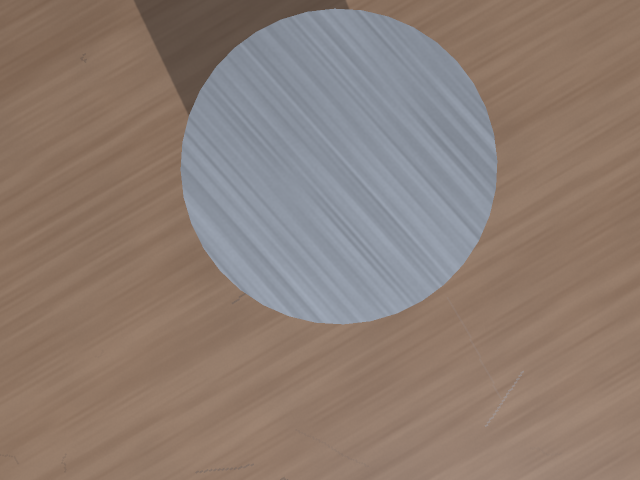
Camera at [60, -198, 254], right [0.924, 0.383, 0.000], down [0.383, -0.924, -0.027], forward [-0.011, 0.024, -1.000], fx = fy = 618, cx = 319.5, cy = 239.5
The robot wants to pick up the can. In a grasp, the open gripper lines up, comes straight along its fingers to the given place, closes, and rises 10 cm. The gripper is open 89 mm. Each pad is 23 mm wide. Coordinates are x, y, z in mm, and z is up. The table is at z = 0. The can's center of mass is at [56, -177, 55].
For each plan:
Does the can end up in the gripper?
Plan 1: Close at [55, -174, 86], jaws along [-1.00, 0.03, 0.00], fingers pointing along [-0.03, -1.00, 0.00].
Yes
